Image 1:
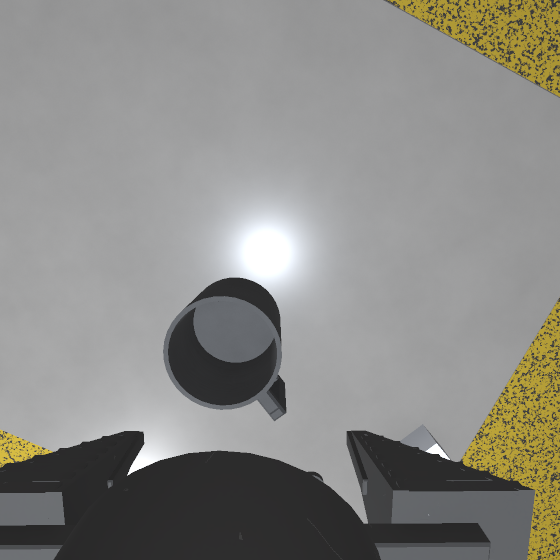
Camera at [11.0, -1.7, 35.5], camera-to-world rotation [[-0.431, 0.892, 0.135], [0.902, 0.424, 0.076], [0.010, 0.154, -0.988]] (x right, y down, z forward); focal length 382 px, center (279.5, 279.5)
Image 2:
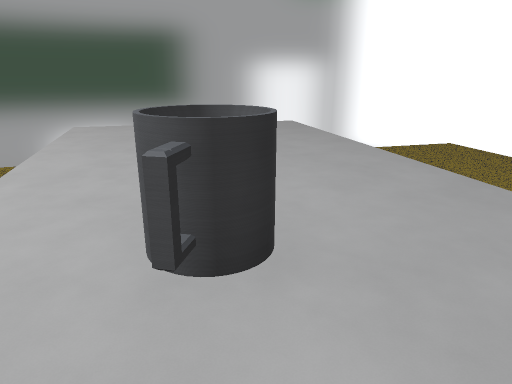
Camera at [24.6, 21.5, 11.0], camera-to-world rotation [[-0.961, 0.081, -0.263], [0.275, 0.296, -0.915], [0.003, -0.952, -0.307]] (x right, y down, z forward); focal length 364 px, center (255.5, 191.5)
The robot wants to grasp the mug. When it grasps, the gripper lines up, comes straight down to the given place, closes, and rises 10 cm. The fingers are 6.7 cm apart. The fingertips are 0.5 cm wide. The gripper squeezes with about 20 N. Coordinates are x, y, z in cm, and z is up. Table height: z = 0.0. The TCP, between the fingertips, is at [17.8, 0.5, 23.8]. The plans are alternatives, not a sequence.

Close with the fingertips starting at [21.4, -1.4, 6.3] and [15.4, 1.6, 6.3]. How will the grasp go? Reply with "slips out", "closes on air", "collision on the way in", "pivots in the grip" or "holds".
holds

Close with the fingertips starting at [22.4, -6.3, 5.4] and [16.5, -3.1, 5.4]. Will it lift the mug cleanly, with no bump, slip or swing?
No

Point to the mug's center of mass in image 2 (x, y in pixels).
[206, 194]

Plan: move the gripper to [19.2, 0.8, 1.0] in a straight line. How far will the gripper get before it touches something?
About 17.8 cm

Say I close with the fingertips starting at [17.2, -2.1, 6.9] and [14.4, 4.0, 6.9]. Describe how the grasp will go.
A finger hits the mug on the way in.

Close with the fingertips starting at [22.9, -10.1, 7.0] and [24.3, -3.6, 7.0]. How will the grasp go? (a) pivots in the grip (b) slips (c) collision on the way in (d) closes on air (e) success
c

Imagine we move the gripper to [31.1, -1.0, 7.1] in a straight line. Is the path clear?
Yes.

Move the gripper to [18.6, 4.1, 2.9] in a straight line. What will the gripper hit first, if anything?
The mug

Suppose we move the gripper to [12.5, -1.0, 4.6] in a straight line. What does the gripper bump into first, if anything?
Nothing
